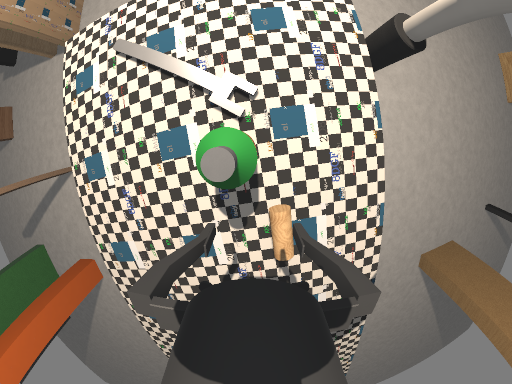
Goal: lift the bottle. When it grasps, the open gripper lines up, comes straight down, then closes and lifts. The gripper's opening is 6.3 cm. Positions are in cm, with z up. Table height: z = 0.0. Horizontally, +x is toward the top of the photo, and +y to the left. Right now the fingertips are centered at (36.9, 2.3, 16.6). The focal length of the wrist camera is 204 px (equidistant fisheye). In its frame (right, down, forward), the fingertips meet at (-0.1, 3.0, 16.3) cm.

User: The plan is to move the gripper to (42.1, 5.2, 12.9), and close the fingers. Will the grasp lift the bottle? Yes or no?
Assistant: Yes
